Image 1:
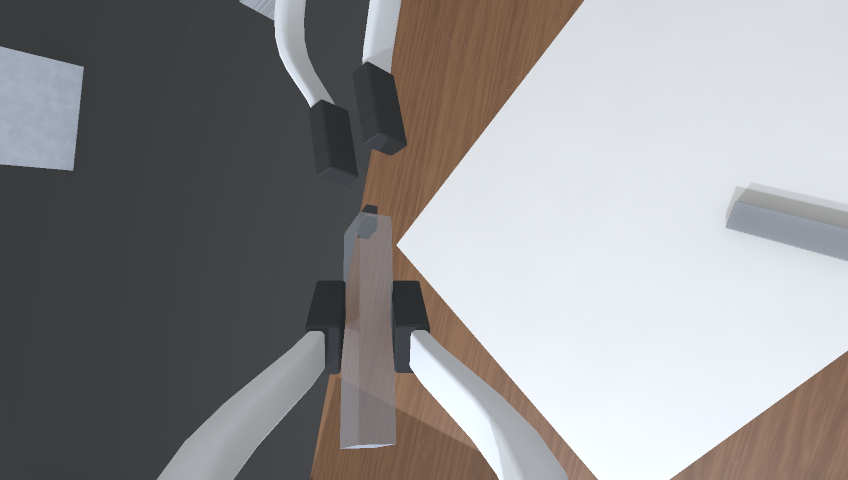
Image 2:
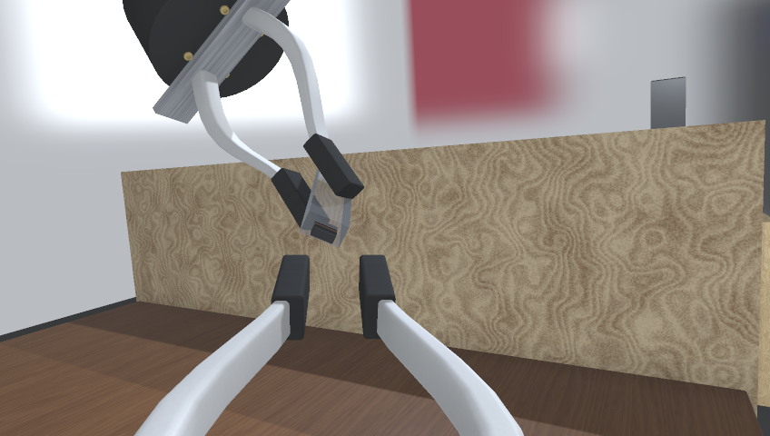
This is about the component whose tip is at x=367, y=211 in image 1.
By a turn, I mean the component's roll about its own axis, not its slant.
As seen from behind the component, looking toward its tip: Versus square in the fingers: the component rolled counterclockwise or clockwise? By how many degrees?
19° clockwise
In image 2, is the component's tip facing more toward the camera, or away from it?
Toward
